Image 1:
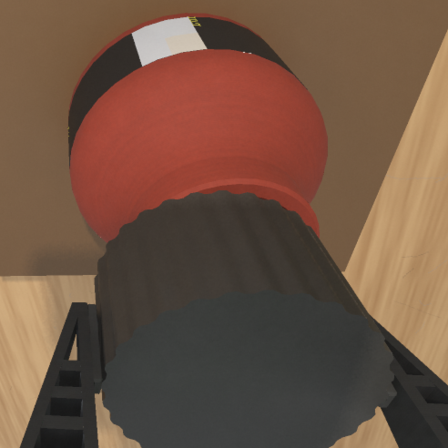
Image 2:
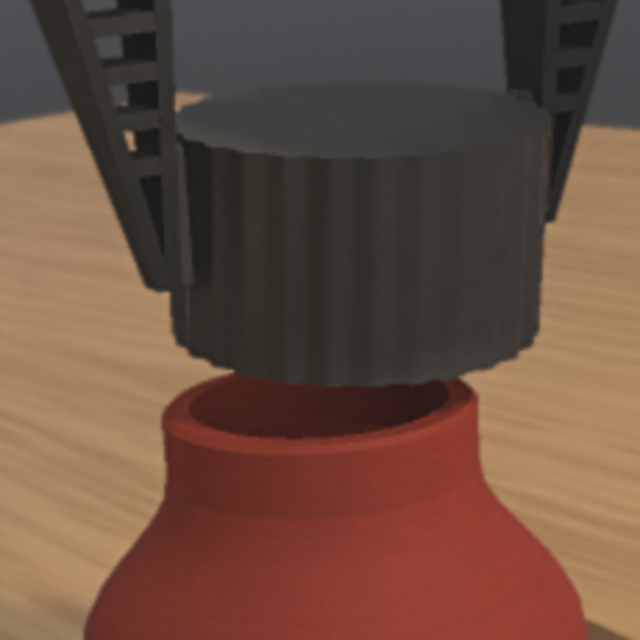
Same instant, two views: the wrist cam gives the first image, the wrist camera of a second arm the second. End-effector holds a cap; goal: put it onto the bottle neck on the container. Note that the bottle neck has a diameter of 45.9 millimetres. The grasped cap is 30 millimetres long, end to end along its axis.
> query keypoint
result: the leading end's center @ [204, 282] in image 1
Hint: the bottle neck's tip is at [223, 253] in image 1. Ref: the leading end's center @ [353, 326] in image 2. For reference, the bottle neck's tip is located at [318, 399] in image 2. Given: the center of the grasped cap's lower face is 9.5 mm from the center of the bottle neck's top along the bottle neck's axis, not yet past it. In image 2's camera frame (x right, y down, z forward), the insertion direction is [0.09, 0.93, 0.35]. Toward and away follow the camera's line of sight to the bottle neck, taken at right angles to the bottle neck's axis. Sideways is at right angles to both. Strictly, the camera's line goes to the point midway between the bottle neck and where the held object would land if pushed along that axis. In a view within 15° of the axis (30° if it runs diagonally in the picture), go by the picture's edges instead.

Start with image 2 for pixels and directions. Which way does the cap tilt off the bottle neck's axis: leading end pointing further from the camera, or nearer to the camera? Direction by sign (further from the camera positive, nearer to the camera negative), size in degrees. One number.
+3.5
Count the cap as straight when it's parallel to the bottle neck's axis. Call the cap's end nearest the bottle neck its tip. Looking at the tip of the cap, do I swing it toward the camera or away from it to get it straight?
Toward
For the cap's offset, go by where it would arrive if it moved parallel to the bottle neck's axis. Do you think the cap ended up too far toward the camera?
No
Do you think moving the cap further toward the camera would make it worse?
No
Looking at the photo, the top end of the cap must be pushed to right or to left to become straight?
left
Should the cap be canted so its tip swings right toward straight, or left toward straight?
Right
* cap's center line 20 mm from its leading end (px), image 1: [226, 348]
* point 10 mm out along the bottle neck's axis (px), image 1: [234, 282]
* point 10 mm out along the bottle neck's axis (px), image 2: [314, 332]
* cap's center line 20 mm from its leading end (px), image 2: [355, 189]
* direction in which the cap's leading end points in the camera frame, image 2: [0.03, 0.91, 0.41]
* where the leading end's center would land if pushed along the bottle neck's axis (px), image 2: [356, 390]
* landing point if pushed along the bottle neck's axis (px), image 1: [196, 254]
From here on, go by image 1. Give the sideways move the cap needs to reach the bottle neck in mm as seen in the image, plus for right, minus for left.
+6 mm
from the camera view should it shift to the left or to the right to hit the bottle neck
to the right
